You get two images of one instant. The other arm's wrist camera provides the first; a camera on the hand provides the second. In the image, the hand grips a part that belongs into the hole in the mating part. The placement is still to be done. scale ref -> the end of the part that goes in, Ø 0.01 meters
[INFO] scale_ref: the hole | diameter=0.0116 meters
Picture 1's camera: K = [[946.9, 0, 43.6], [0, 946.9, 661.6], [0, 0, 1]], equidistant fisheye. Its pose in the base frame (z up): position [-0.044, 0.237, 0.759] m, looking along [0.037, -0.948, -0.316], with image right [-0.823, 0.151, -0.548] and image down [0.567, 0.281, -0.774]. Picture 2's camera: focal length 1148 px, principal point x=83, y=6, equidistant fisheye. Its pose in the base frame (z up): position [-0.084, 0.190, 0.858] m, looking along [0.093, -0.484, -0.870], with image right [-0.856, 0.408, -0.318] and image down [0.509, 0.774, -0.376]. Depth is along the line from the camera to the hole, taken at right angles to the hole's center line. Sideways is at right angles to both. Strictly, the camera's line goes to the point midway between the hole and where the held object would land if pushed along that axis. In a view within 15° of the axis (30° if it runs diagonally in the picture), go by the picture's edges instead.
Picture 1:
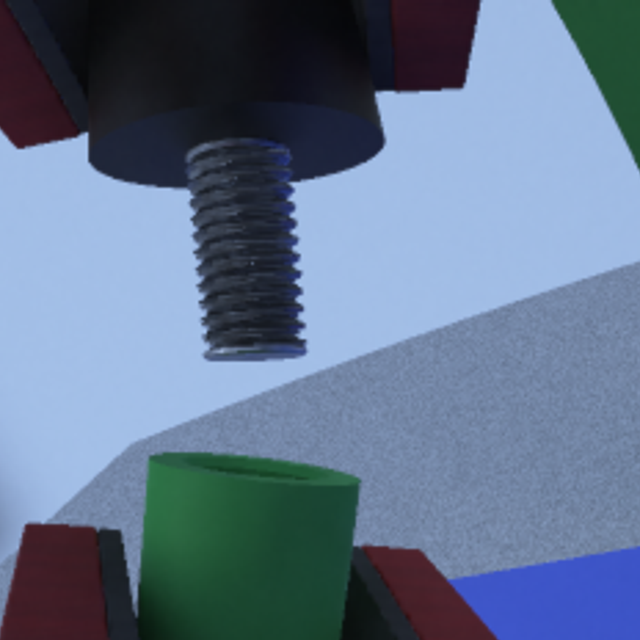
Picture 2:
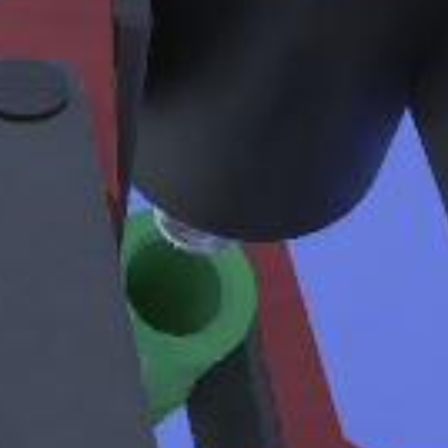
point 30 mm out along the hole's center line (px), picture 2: x=291, y=159
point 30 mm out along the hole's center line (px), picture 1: x=278, y=132
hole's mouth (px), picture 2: x=177, y=284
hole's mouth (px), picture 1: x=254, y=467
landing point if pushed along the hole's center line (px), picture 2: x=167, y=251
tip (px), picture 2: x=198, y=214
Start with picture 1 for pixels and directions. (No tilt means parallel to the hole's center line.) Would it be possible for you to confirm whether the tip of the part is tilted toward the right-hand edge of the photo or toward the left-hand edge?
It is tilted toward the right-hand edge.
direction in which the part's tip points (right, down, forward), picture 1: [0.07, 0.97, 0.22]
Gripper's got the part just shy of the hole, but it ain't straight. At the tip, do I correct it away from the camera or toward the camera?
Away
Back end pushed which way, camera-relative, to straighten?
Toward the camera.
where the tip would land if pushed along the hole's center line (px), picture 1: x=246, y=461
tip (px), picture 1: x=255, y=357
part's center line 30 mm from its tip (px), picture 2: x=270, y=37
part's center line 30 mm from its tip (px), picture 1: x=225, y=53
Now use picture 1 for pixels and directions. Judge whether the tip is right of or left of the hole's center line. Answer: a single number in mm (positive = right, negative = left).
-0.8
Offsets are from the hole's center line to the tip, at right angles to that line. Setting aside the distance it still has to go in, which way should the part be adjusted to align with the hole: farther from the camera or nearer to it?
Nearer
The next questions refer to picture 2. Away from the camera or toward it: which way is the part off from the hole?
away
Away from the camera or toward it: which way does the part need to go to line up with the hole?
toward
